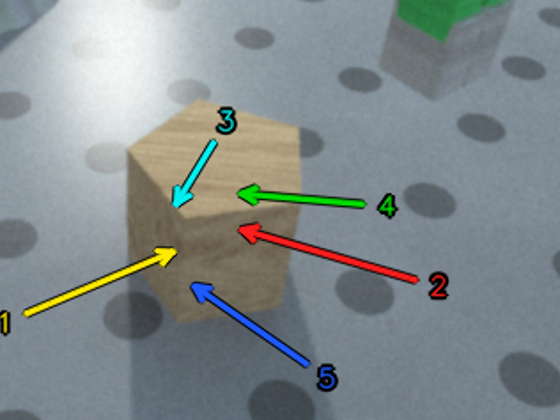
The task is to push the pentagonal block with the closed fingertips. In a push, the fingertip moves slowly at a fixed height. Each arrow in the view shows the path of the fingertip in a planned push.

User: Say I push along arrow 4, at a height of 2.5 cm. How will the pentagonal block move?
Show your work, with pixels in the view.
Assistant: The push goes from [362, 204] to [241, 193].
In the view, it goes mostly left.
The center of mass is at [215, 212]. Projected to the push's height, it's at [217, 192].
The push's line passes through the center of mass.
Pushing left, through the center of mass, slides it with almost no turn.
Answer: It slides along with almost no turn.
